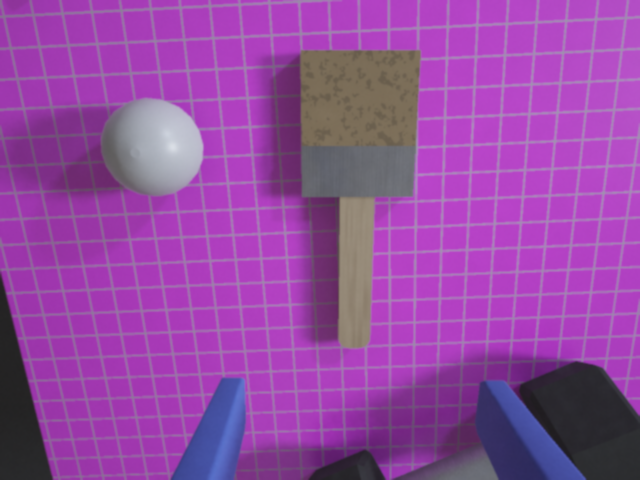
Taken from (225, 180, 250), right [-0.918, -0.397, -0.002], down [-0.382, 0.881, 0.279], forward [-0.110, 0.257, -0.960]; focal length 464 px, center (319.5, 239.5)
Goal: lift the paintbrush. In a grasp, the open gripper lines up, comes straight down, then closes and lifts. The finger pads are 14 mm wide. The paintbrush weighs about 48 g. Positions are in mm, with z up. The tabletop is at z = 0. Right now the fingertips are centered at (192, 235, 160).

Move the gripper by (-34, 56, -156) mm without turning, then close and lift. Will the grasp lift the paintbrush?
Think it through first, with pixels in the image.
Open fingertips: (308, 332) and (397, 334)
Their height above the table: 4 mm
Way in: clear.
The fingers overlap it by 8 mm from their tips.
Width at the pads: 17 mm
Once gripped, the pads press on it head-on.
Weight: about 48 g
Center of mass: (357, 178), 91 mm horizontally from the middle of where it's gripped
The pads can hold that.
Answer: Yes.

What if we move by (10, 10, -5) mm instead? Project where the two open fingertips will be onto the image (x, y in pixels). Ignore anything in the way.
(193, 406) and (411, 409)

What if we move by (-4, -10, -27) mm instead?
(288, 316) and (476, 319)
